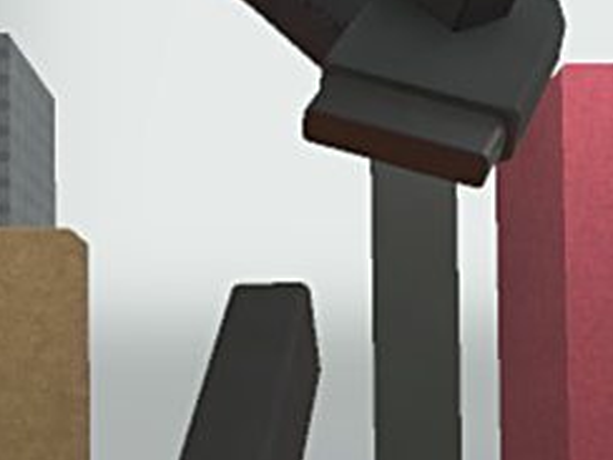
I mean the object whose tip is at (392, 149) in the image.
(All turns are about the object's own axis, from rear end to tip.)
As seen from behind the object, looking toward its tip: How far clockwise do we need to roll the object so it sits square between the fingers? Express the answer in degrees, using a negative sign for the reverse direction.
-12
